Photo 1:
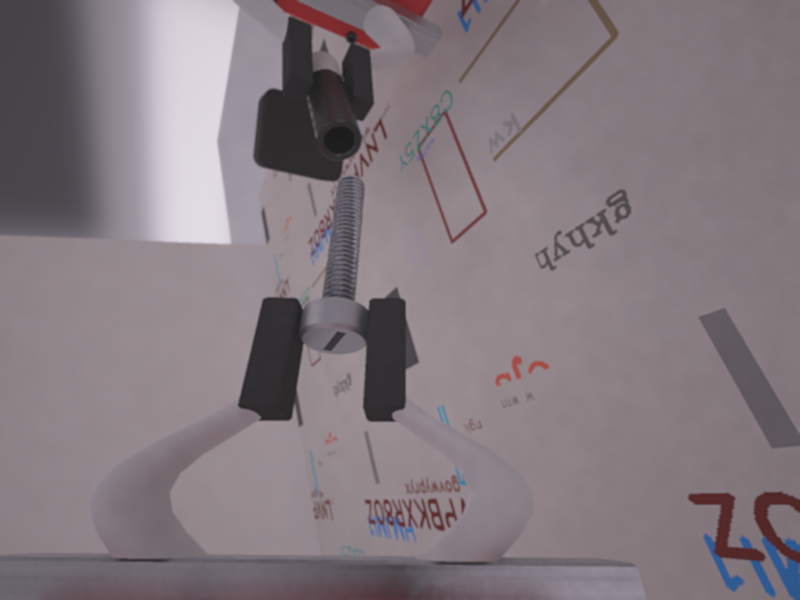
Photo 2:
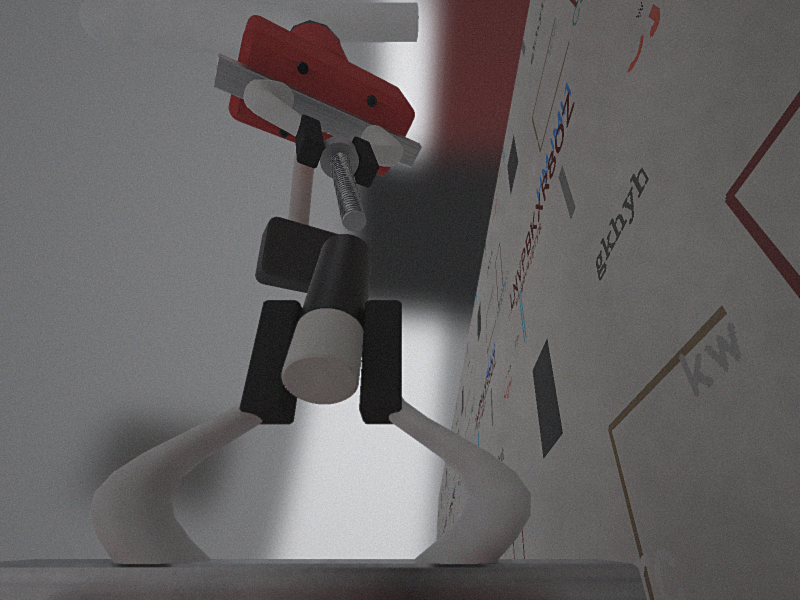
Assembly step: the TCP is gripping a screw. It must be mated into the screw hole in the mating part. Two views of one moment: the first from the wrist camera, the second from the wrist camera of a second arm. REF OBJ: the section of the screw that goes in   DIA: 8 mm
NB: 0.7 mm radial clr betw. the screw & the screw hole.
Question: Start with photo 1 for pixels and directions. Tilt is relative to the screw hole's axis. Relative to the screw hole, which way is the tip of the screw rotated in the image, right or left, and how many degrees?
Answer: Right, 15 degrees
